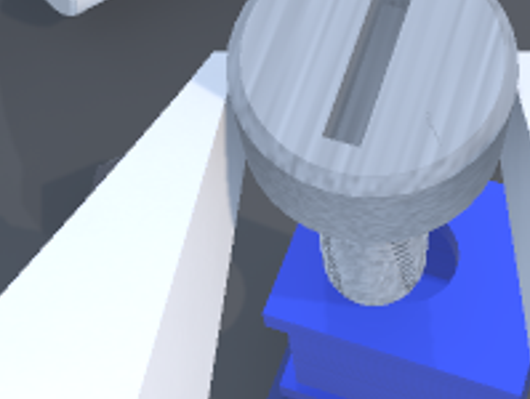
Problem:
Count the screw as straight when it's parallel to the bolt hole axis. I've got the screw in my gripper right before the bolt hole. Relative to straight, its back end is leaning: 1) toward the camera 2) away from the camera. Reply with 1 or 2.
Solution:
1
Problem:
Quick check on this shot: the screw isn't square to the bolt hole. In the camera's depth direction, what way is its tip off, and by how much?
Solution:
Away from the camera, 5°
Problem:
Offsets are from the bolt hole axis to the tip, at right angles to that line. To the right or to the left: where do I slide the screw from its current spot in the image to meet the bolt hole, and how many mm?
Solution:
To the right, 6 mm
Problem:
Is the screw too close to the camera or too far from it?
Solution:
Too close
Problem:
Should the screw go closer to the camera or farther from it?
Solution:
Farther
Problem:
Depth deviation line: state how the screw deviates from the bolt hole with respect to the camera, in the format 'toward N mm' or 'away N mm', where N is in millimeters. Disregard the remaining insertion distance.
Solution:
toward 2 mm
